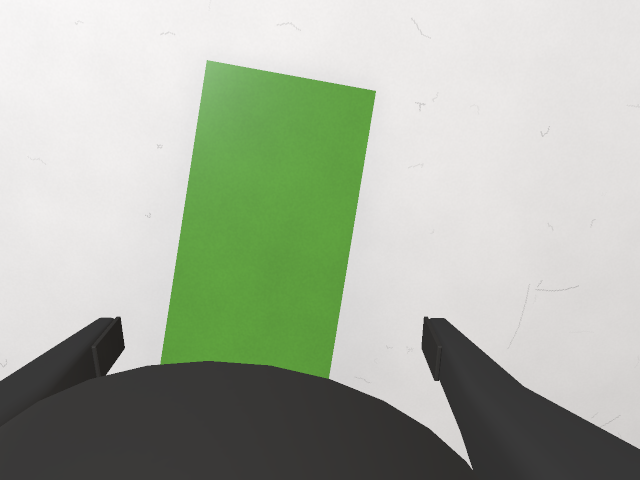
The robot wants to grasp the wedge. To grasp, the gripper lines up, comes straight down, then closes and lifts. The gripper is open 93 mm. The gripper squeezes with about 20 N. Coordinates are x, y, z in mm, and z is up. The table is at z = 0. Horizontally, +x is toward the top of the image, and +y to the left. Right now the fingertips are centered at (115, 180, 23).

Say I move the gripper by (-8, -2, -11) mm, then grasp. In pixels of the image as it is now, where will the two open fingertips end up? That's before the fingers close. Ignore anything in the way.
(145, 336) and (420, 336)

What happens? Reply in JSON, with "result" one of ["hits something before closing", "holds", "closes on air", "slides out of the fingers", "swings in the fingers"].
{"result": "holds"}

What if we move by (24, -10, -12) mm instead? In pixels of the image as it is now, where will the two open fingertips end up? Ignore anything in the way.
(158, 245) and (449, 245)

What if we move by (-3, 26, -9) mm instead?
(55, 325) and (337, 325)

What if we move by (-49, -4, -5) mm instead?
(156, 448) and (419, 447)

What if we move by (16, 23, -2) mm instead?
(42, 281) and (349, 281)

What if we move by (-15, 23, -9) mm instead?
(72, 359) and (347, 359)

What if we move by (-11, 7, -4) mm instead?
(109, 355) and (395, 355)
